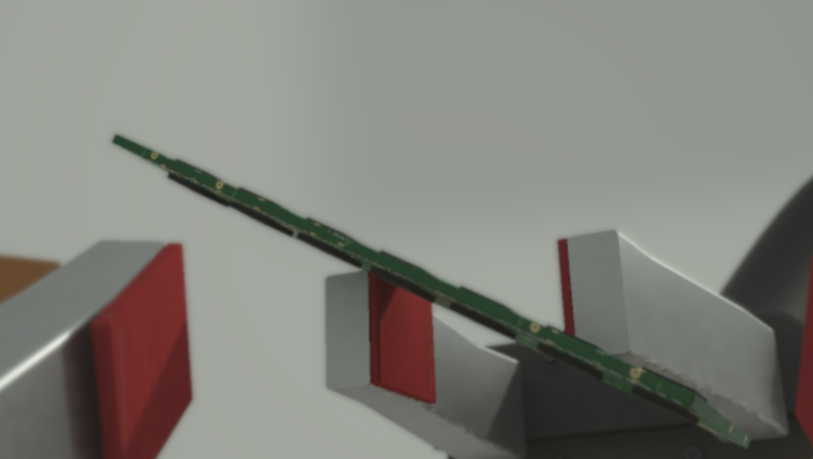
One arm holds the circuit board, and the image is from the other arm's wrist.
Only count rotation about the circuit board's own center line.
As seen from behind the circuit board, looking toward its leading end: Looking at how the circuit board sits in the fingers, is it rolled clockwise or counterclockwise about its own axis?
counterclockwise
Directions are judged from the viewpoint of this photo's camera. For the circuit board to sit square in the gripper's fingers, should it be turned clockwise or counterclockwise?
counterclockwise
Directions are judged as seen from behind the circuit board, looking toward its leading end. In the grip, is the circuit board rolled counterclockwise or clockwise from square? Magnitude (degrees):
30.7° counterclockwise
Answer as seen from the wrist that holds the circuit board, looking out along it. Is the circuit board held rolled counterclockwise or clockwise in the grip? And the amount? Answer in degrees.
30.7° counterclockwise
